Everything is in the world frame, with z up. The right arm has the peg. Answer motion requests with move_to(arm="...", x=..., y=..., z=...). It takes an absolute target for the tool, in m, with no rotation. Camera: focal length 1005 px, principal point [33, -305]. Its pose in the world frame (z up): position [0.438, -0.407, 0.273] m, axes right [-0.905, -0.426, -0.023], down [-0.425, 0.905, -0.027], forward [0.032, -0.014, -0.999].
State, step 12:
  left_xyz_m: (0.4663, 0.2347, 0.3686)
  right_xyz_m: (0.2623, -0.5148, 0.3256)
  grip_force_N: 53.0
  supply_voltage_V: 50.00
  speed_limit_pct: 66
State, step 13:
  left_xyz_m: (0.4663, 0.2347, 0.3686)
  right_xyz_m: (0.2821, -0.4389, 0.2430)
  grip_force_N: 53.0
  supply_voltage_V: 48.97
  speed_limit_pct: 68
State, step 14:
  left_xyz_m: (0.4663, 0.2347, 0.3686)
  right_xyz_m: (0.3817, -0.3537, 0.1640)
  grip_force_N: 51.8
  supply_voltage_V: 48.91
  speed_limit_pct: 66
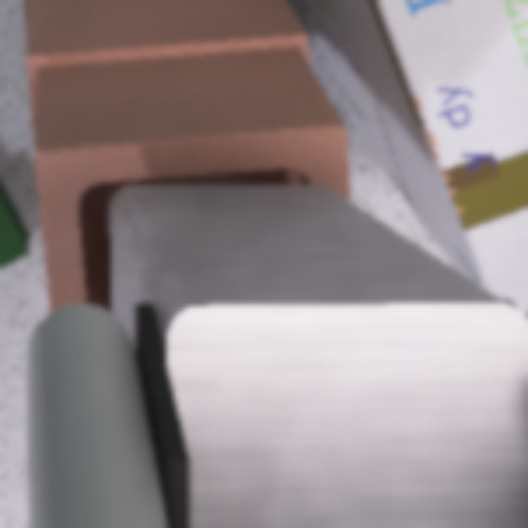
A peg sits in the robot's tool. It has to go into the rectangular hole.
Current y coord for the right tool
-0.3537 m
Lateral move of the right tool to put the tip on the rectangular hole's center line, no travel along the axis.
move_to(arm="right", x=0.3834, y=-0.3500, z=0.1638)
